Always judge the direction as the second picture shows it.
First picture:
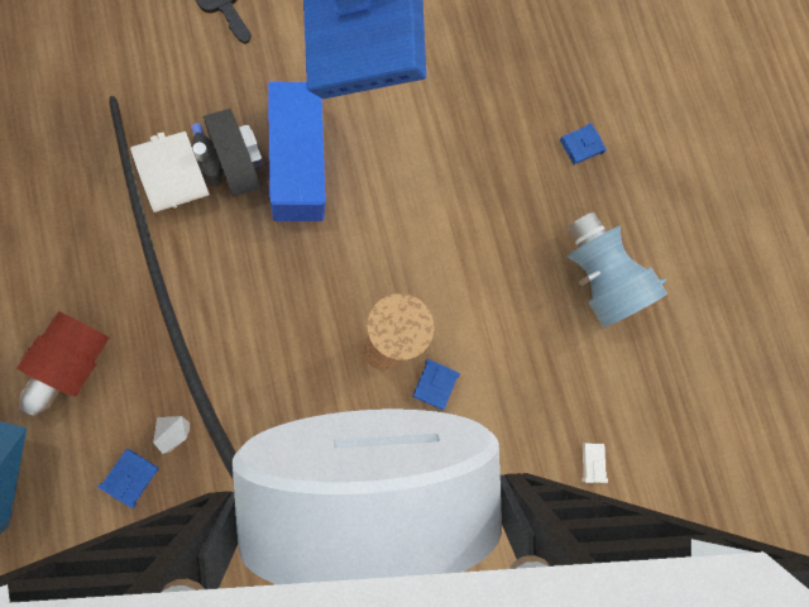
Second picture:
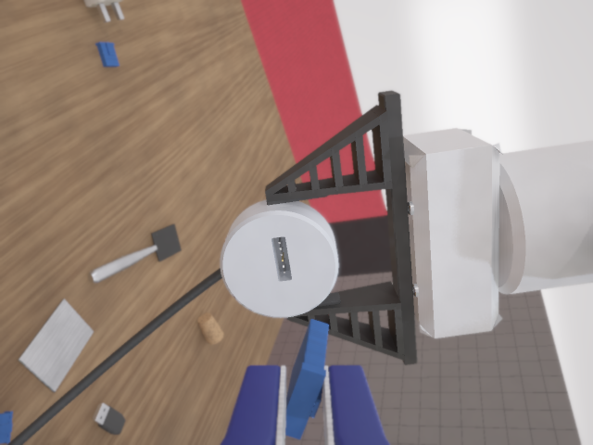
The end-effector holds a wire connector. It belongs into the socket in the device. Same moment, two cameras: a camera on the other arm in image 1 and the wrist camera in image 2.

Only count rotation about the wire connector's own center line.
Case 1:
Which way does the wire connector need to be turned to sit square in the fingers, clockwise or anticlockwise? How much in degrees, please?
anticlockwise, 17.2°
